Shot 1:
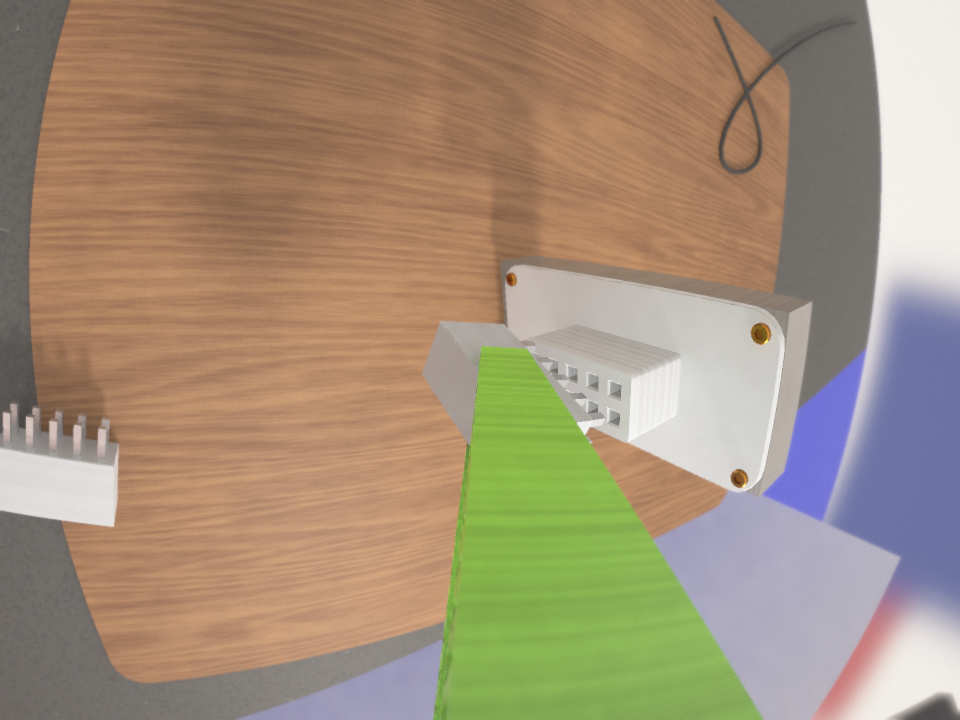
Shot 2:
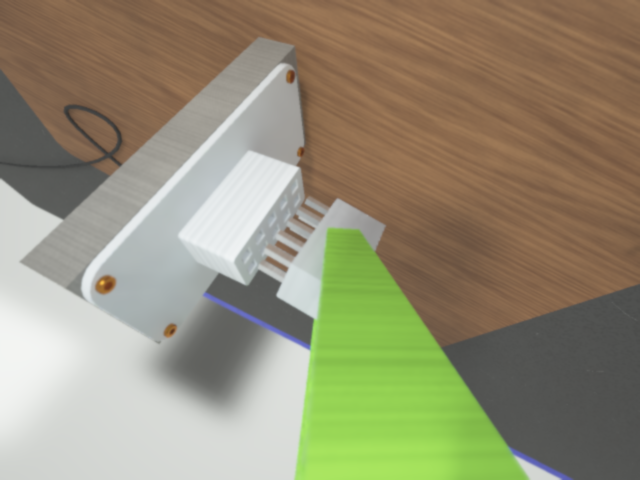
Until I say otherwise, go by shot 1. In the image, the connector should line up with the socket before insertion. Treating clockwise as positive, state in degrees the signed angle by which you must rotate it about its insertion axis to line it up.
-22°
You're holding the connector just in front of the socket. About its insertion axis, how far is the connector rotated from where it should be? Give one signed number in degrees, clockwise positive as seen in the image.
+22°
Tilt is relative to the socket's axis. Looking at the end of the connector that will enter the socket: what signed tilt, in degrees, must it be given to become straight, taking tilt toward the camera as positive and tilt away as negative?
9°
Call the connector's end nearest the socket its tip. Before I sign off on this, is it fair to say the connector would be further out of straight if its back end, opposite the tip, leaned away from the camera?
No
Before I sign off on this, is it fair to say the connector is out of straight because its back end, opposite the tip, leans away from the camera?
No
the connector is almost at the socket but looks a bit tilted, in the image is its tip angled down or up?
its tip is angled down.
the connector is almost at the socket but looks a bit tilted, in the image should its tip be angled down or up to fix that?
its tip should be angled up.
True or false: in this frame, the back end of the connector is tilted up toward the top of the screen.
True
